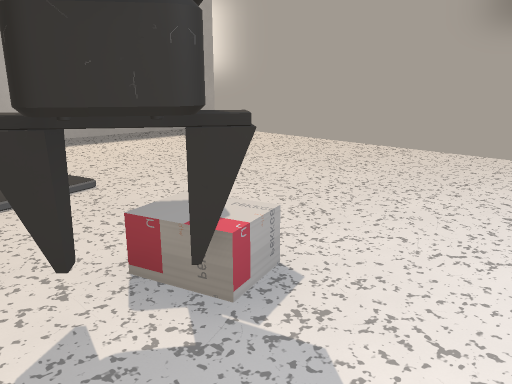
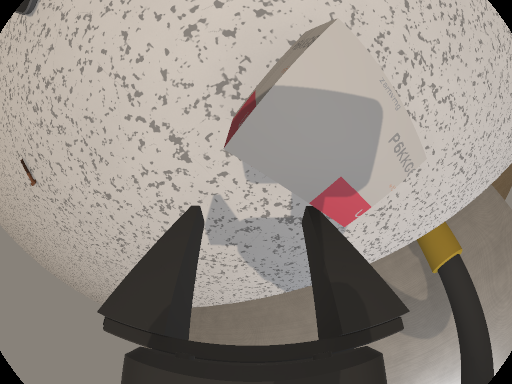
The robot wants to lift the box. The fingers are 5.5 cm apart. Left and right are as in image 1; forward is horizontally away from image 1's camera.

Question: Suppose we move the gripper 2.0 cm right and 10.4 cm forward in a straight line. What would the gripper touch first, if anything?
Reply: The box
